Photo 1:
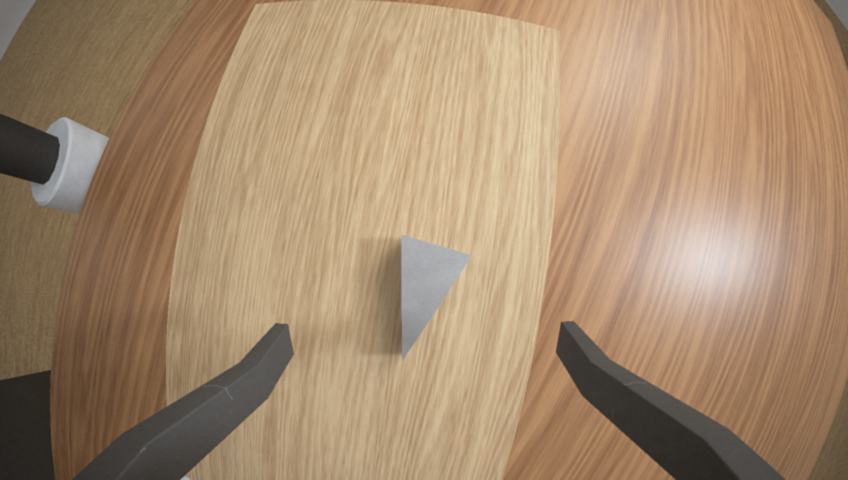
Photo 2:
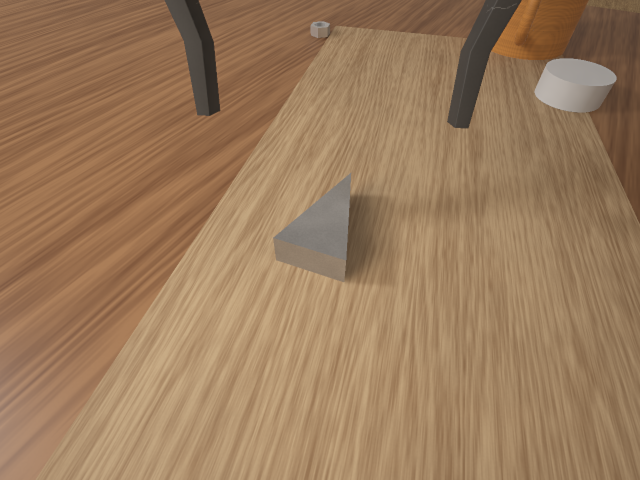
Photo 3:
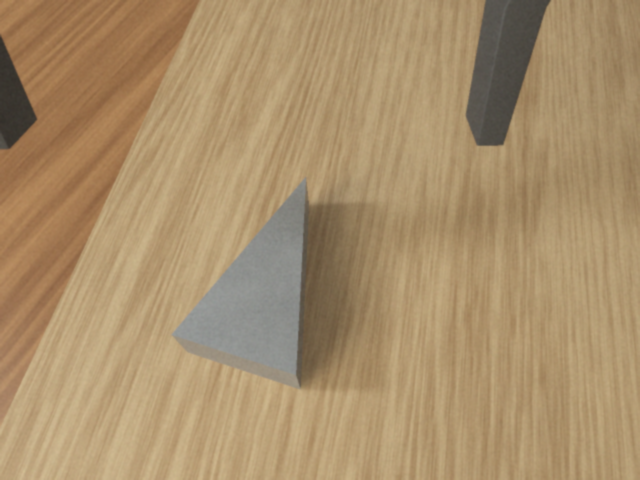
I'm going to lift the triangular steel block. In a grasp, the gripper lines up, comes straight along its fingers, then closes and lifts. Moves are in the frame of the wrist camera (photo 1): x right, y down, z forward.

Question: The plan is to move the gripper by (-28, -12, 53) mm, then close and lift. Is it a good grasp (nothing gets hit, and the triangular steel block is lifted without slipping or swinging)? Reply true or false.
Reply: true

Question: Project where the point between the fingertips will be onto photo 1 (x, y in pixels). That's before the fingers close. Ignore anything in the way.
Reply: (372, 292)

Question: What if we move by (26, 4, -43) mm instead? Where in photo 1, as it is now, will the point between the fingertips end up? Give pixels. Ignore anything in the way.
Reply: (518, 398)

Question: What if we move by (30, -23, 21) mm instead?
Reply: (491, 279)

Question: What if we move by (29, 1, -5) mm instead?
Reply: (499, 349)

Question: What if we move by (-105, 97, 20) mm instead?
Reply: (244, 475)

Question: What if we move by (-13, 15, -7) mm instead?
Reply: (390, 385)

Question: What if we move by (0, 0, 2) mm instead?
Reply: (424, 341)

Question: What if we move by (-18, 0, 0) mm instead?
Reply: (379, 343)

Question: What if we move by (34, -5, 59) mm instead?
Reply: (484, 303)
